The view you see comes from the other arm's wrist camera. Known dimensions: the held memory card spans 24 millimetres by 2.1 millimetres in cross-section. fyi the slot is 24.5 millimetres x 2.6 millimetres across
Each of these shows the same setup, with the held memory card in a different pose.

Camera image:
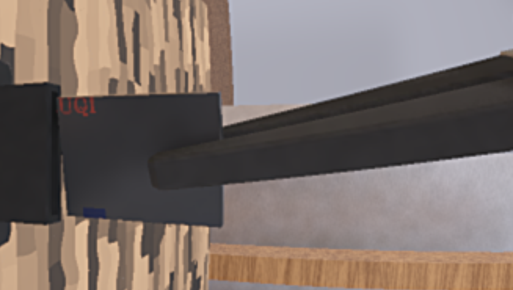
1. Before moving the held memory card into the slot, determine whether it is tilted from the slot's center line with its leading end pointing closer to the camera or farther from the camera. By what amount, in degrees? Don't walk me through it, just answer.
1° farther
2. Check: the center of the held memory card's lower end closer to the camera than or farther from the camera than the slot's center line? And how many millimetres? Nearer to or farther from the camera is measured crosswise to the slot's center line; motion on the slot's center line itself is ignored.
1.9 mm farther
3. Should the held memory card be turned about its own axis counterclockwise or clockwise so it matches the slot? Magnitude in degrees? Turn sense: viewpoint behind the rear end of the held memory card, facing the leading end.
12° clockwise

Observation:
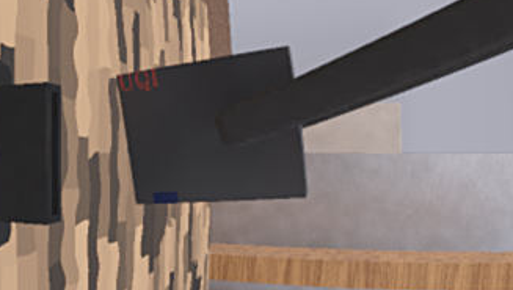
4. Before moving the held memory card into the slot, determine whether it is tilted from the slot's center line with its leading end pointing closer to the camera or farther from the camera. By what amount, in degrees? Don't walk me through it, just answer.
8° farther
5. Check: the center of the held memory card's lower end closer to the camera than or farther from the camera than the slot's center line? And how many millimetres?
0.1 mm closer
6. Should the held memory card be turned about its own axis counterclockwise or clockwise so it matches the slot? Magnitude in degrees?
10° clockwise
